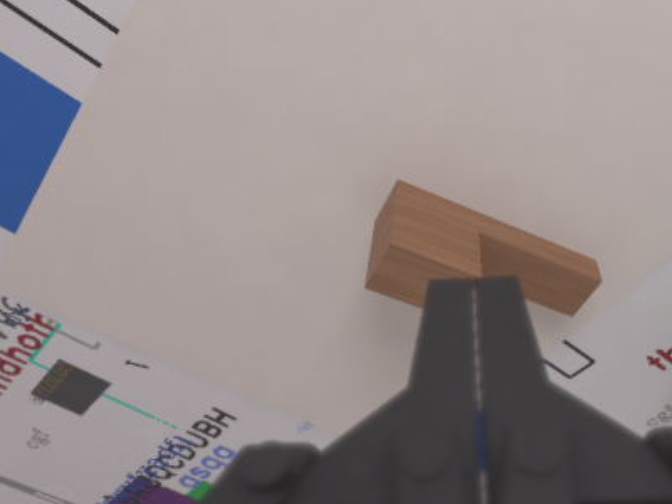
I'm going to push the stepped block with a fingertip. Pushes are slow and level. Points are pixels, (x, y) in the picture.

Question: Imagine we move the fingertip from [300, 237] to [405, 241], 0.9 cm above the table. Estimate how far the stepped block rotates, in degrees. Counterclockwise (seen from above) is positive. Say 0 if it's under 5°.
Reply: -6
